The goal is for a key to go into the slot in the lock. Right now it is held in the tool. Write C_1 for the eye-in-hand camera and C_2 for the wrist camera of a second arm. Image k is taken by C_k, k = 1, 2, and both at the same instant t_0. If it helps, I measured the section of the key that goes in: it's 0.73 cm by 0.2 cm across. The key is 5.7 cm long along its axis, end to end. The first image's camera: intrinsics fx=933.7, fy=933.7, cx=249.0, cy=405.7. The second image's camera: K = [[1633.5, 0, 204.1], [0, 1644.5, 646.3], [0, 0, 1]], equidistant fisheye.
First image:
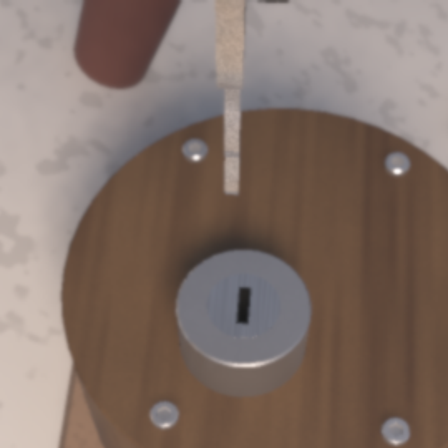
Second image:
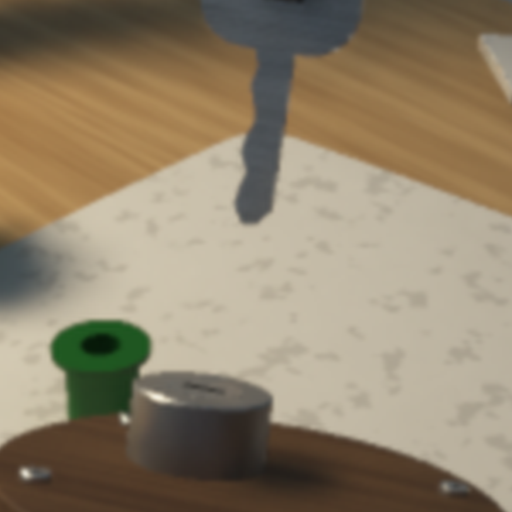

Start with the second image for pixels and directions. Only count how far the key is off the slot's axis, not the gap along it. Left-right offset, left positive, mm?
-4.0 mm

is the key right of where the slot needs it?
yes

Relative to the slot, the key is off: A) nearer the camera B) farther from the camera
B

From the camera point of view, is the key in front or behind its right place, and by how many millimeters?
Behind, 1.2 mm

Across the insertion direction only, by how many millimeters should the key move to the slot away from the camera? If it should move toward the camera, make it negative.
-1.2 mm
